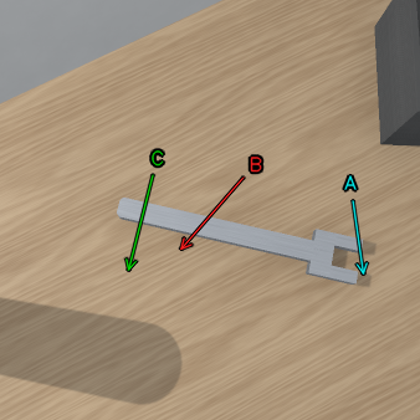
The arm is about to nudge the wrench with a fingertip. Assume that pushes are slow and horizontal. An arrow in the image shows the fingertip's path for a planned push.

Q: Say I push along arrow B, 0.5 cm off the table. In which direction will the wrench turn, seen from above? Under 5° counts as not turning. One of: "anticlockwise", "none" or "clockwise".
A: anticlockwise
